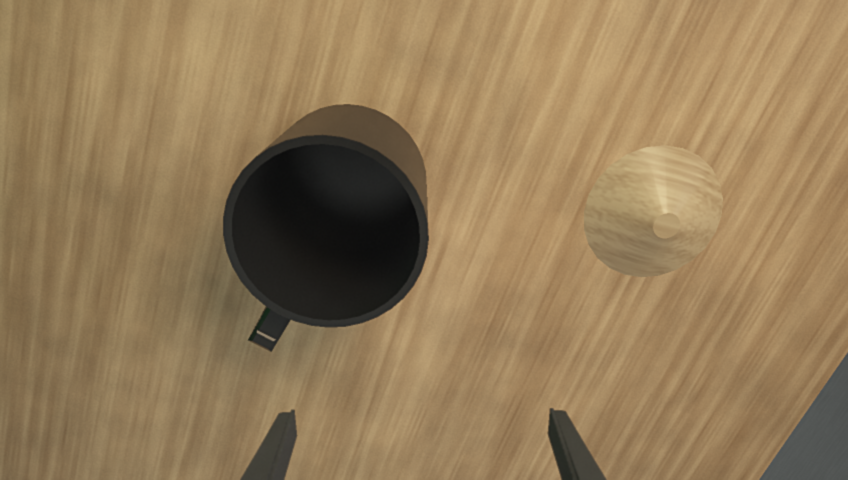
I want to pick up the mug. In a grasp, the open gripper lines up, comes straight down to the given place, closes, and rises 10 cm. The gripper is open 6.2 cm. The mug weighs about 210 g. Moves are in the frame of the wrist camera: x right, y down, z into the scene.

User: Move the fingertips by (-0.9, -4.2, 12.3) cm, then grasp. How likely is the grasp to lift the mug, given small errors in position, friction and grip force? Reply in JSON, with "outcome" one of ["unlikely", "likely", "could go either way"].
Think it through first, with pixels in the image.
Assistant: Open fingertips: (334, 246) and (470, 245)
Their height above the table: 5.1 cm
Way in: clear.
The fingers overlap it by 3.0 cm from their tips.
Width at the pads: 0.6 cm
Once gripped, the pads press on it about 10° from head-on.
Weight: about 210 g
Center of mass: (335, 211), 4.0 cm horizontally from the middle of where it's gripped
The pads can hold that.
Answer: {"outcome": "likely"}

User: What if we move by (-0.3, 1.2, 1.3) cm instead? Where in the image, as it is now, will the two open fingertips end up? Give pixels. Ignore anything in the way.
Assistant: (294, 452) and (524, 451)

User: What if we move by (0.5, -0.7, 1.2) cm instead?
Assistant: (324, 383) and (557, 381)
